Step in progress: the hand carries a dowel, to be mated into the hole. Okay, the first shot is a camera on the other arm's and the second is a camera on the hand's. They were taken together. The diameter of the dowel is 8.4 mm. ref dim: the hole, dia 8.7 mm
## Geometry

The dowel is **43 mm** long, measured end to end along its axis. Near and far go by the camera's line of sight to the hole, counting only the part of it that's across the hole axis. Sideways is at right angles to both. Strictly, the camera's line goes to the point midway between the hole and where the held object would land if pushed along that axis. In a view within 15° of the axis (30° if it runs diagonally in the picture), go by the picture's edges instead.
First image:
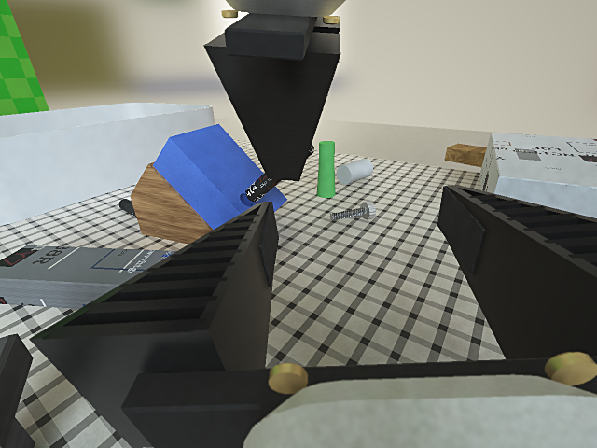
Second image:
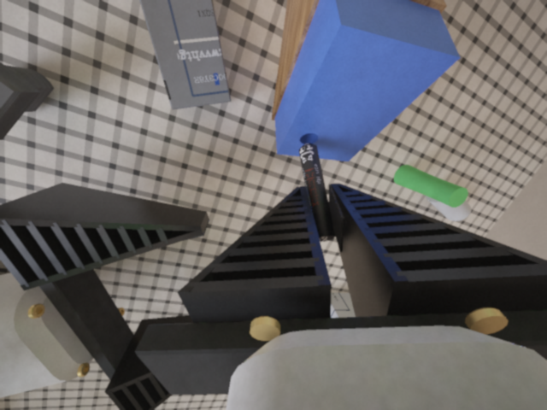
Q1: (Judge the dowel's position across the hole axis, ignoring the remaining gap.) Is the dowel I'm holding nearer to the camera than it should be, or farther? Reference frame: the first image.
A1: It's nearer than it should be.
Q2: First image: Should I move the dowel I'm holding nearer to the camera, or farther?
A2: I should move it farther.
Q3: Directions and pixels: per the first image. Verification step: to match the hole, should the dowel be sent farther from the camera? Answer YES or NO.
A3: YES
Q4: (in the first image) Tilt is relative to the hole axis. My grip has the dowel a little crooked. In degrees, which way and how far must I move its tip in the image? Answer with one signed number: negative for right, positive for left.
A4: -3°
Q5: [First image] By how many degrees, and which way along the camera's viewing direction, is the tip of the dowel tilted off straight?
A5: 5° toward the camera
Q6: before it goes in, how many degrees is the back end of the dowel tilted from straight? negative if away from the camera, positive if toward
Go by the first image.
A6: -5°
